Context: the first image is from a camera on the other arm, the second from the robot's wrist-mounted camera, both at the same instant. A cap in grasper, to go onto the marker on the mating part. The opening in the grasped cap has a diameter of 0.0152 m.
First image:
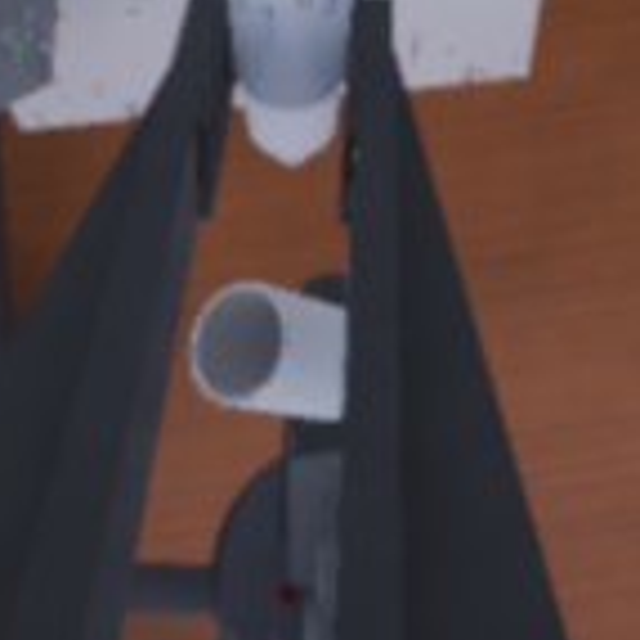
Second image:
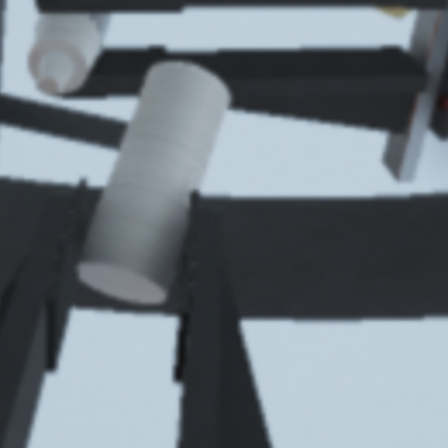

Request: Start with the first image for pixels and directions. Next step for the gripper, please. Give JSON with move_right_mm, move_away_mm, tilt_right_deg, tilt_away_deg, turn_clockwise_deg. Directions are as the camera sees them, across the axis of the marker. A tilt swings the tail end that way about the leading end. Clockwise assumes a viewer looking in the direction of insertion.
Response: {"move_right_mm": 9.6, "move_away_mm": 27.9, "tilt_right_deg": -31, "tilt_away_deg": -9, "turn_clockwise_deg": 0}
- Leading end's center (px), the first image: (238, 342)
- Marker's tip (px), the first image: (292, 152)
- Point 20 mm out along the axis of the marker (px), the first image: (293, 210)
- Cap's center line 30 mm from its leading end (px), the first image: (339, 364)
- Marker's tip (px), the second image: (48, 86)
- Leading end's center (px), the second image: (189, 87)
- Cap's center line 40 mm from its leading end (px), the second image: (127, 264)
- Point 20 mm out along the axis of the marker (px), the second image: (29, 135)
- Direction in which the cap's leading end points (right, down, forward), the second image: [0.24, -0.87, 0.43]
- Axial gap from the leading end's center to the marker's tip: 4.6 mm
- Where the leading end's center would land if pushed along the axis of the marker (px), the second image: (190, 77)
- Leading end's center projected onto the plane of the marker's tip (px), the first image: (237, 330)
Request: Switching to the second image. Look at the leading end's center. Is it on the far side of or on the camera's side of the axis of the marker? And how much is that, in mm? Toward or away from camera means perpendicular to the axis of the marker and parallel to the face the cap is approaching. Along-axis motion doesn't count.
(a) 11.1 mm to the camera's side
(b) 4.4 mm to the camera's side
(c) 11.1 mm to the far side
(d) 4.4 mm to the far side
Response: a
